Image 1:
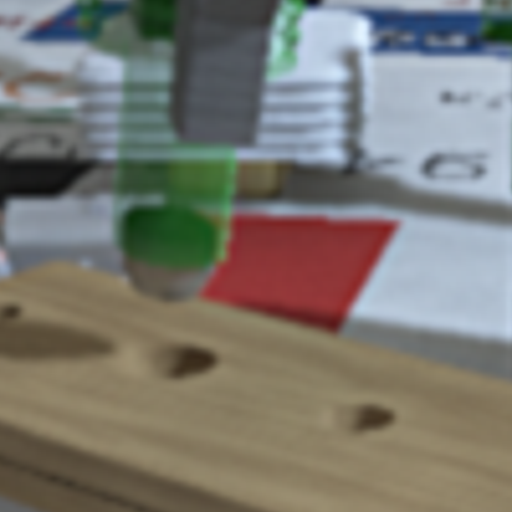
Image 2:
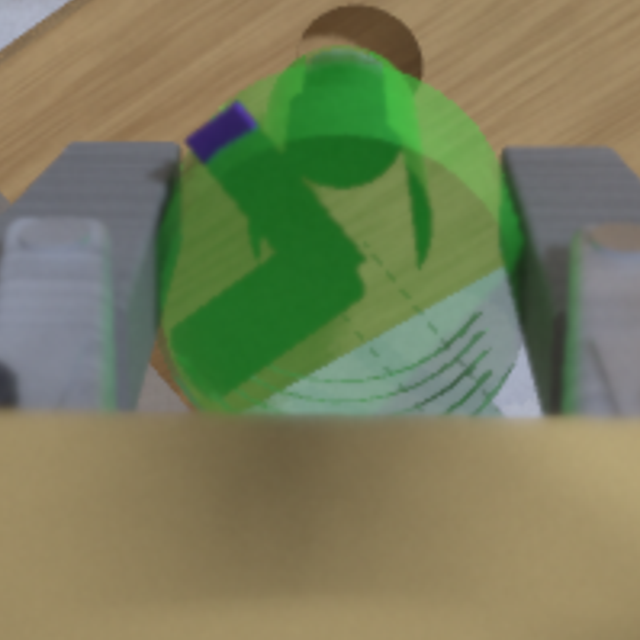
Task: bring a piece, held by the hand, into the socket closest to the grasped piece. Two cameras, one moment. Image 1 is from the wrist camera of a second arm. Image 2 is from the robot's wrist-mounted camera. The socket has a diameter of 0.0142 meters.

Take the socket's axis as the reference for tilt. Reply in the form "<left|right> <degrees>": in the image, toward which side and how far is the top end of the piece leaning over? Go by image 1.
right 9
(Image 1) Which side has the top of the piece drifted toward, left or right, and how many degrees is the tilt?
Right, 9°
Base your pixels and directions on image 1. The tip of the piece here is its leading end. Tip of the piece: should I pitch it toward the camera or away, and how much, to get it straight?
Toward, 6°
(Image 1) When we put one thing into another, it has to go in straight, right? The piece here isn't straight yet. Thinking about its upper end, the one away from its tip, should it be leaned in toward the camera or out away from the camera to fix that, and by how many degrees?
Out away from the camera, 6 degrees.
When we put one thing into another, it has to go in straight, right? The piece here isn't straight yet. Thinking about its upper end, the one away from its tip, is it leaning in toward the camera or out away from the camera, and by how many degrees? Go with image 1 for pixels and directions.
In toward the camera, 6 degrees.
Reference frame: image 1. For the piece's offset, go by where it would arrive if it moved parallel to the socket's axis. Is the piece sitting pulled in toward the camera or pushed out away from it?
Pushed out away from the camera, 1 mm.
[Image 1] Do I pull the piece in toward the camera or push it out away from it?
Pull it in toward the camera, 1 mm.
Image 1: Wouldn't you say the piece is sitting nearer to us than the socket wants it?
No
